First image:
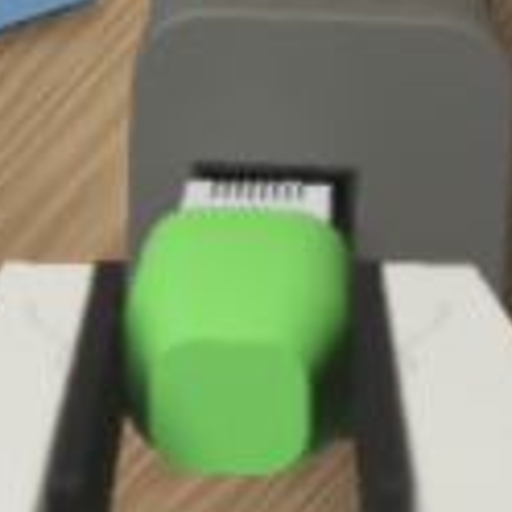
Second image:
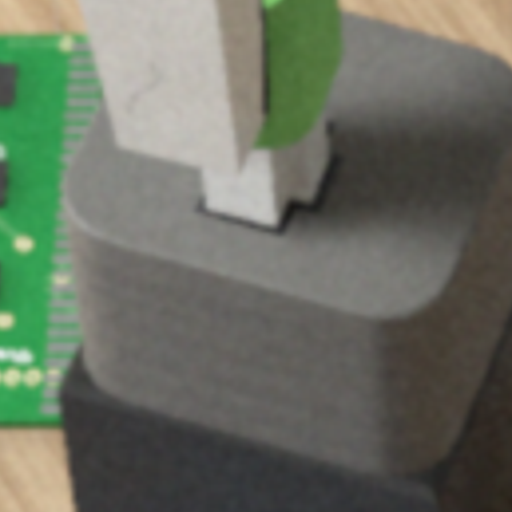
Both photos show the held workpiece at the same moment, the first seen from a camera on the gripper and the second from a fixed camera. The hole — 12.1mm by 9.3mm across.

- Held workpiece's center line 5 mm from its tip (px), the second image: (259, 138)
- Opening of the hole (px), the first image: (273, 213)
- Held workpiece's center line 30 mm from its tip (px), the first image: (231, 386)
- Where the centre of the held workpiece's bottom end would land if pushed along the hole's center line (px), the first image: (259, 214)
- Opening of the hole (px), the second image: (265, 166)
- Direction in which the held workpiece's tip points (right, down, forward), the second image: [-0.02, 0.56, 0.83]
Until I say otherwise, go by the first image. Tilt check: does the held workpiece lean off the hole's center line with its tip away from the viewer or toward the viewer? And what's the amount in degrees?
0.0°
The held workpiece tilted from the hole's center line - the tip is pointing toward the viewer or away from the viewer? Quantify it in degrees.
0.0°
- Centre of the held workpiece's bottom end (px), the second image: (262, 168)
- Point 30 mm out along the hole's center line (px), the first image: (266, 376)
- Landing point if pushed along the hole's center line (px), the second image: (262, 176)
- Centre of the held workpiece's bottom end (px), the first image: (259, 220)
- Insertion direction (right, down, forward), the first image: [0.05, -0.21, 0.98]
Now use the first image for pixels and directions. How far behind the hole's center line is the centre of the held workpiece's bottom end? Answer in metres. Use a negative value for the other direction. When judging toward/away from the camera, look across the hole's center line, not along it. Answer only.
0.0002
